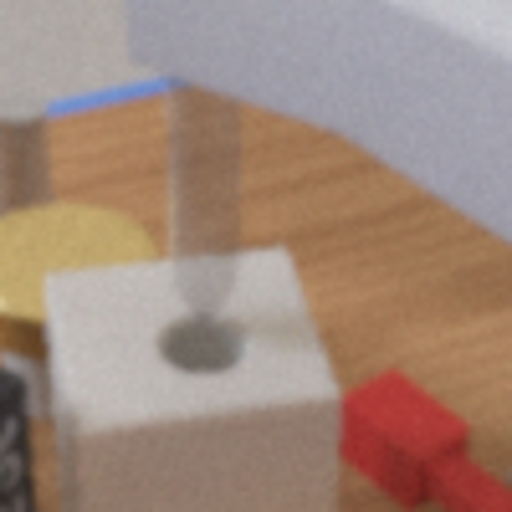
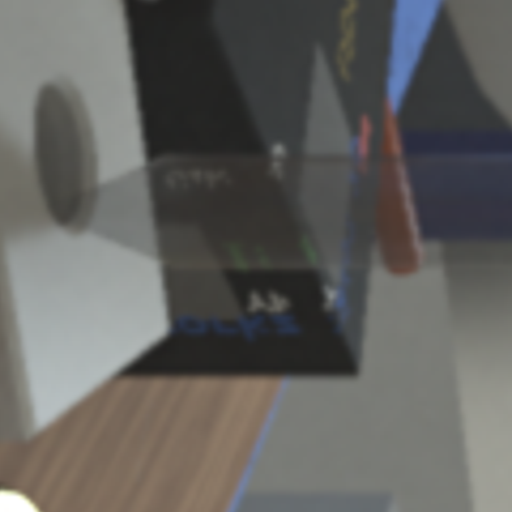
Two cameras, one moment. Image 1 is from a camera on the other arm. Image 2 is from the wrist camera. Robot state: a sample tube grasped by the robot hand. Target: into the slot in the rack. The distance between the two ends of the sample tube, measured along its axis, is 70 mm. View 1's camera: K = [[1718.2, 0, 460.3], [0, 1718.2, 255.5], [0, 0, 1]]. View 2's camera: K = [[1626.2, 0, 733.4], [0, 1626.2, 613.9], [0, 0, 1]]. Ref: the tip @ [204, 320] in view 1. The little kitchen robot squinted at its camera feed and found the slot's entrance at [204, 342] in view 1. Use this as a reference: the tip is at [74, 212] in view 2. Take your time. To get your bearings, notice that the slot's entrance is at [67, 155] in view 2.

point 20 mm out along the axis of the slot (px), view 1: [203, 229]
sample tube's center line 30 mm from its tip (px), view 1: [204, 148]
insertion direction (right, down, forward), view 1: [-0.08, 0.81, 0.58]
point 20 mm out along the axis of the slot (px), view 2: [290, 155]
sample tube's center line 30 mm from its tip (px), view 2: [406, 212]
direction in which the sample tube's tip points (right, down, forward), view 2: [-1.00, 0.00, 0.00]
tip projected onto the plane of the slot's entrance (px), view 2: [72, 212]
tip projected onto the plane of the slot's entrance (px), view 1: [204, 321]

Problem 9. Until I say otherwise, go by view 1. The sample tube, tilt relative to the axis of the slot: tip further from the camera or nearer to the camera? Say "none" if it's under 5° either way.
none

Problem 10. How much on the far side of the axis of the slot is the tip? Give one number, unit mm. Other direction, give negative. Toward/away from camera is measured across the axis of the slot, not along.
5

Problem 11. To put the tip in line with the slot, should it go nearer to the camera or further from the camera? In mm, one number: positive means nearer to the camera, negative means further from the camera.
5

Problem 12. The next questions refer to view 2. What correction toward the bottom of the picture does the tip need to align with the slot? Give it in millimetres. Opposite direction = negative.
-5
